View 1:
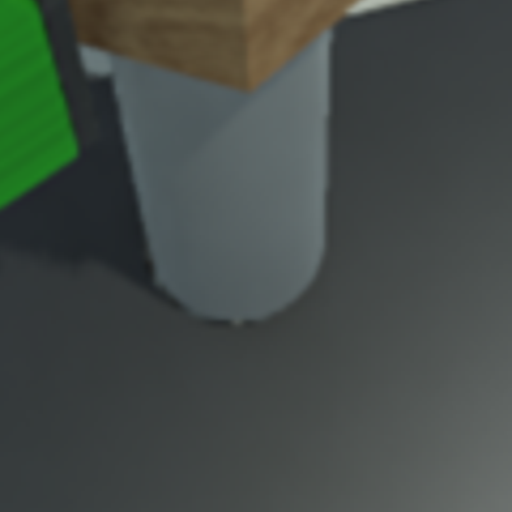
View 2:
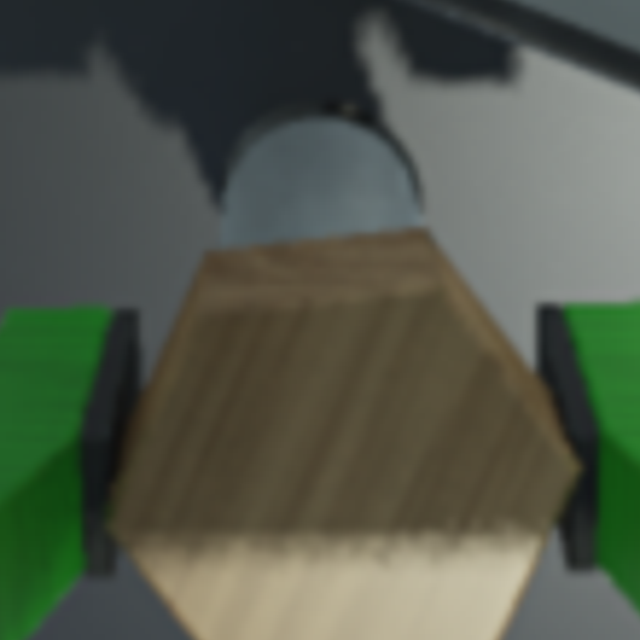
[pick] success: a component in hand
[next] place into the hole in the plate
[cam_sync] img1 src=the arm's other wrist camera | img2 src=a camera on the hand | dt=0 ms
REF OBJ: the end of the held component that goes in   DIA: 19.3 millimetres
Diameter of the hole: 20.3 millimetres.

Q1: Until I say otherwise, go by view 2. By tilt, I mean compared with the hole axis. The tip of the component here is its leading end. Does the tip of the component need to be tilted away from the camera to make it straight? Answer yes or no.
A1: no
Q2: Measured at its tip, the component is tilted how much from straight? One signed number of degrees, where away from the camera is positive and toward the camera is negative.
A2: +4°
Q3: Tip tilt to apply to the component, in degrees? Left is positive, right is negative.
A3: -4°
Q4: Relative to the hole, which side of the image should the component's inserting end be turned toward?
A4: Right
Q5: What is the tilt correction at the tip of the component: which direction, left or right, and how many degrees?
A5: Right, 4°
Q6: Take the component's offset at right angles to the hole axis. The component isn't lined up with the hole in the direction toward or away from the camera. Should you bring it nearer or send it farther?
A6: Nearer
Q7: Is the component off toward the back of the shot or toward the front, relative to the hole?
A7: Toward the back
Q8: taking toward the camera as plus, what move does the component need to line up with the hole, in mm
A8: +1.0 mm
